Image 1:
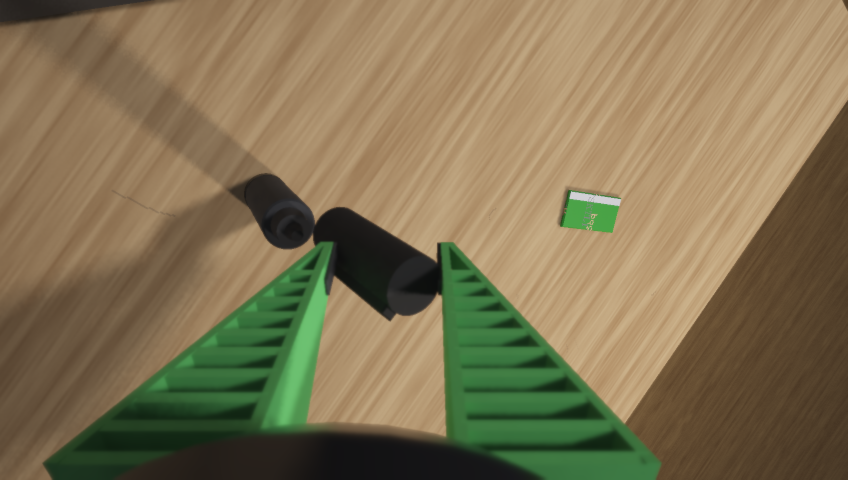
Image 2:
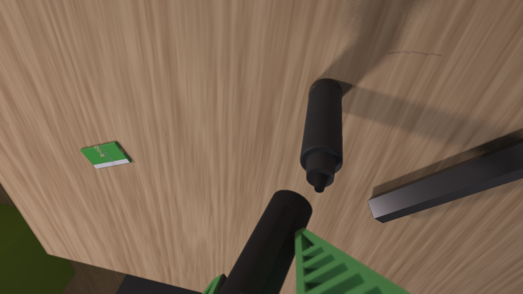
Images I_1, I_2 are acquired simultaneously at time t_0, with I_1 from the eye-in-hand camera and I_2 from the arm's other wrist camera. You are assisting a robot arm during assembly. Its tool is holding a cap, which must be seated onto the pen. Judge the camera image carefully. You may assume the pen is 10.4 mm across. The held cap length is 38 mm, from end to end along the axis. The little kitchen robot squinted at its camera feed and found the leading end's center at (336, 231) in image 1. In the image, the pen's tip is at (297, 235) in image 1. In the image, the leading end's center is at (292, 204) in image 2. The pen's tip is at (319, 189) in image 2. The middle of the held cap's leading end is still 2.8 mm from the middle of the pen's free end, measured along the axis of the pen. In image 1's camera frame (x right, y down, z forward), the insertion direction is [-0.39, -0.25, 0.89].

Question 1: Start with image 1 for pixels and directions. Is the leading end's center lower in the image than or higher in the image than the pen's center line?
higher

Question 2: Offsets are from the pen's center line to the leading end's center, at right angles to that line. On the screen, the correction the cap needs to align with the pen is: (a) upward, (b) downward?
(b) downward

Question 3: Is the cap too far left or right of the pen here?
right

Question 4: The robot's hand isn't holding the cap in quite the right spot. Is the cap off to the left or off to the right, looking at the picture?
It's off to the right.

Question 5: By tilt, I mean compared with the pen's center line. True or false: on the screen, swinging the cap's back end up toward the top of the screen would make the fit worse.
False

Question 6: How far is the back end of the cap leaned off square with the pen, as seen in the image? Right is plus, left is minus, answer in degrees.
12.3°
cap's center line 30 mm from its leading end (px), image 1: (396, 273)
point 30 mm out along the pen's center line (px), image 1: (322, 269)
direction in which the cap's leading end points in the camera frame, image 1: [-0.57, -0.33, 0.75]
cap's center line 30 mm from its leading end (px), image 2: (253, 286)
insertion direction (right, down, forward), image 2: [0.19, -0.63, 0.75]
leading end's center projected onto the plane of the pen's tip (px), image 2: (293, 198)
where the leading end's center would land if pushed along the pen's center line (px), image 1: (334, 229)
